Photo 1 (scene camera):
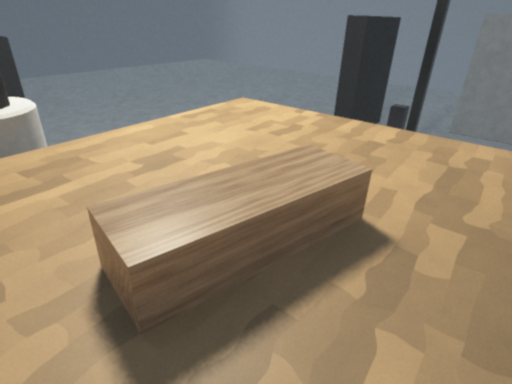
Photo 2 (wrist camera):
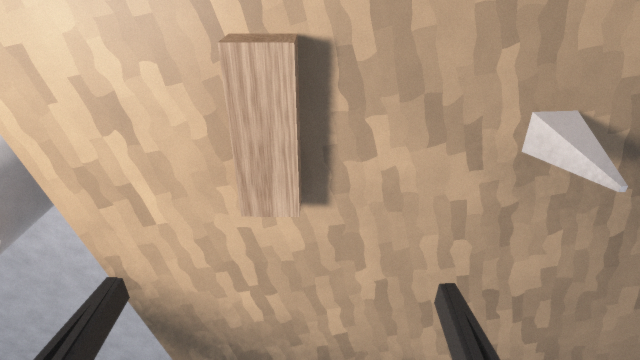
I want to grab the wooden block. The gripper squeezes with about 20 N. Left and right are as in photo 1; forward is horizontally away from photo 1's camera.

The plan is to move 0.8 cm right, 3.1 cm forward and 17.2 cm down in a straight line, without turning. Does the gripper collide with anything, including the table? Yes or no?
No
